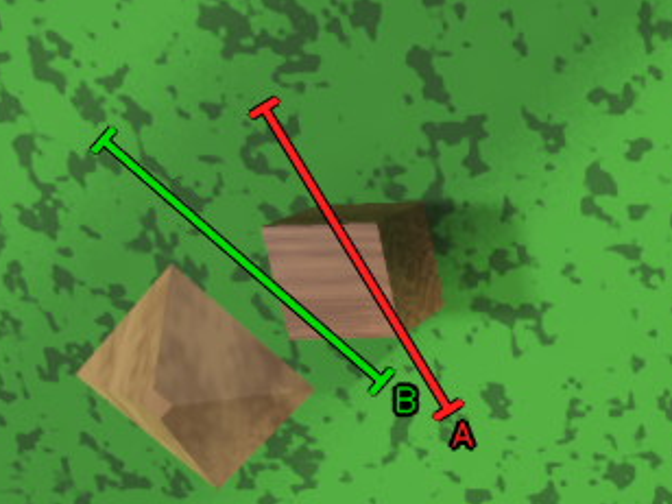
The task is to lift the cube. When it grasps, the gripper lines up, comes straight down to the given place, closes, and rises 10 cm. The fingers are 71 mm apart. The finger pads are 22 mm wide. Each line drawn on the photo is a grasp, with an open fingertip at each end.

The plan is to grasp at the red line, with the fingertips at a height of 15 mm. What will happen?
It's held firmly, and lifts cleanly.
